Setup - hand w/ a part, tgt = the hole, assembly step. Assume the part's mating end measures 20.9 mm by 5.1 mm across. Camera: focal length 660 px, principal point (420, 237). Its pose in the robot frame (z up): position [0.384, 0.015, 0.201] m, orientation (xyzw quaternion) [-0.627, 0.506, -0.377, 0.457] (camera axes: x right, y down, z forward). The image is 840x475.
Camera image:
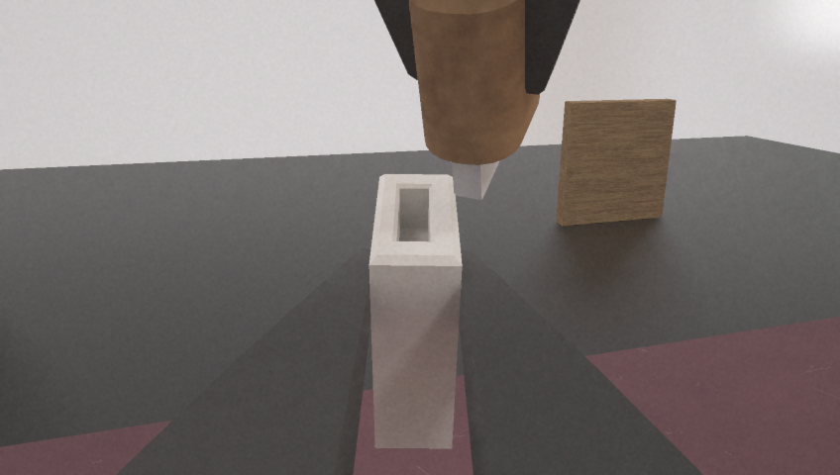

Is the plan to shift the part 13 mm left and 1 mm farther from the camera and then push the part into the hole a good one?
Not yet. Tilt the part's tail end 6 degrees right and 14 degrees farther from the camera, pivoting on its leading end. Twist it 21 degrees counterclockwise, as seen from its tail end. Then make that move, and guide it straight in.
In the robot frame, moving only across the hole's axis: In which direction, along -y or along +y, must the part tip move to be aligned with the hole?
+y
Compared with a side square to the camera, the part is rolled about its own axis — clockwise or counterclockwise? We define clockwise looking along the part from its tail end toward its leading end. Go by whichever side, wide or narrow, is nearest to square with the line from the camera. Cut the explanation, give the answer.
Clockwise
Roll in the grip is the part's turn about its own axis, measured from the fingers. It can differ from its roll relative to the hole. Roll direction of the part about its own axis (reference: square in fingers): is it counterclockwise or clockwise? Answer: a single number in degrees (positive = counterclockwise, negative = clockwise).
0
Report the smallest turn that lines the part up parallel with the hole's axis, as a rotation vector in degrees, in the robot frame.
[3, 14, 2]
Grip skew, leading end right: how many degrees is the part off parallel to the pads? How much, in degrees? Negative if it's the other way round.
0
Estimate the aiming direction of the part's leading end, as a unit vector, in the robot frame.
[0.47, -0.01, -0.88]
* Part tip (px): (485, 163)
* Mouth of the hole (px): (414, 210)
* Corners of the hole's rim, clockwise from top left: (399, 185), (429, 185), (430, 239), (396, 239)
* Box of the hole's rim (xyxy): [396, 185, 430, 239]
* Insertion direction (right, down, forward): [-0.01, 0.85, 0.52]
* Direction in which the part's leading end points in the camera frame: [0.10, 0.70, 0.70]
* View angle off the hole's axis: 61 degrees
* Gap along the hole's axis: 11 mm
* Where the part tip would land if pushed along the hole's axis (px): (481, 216)
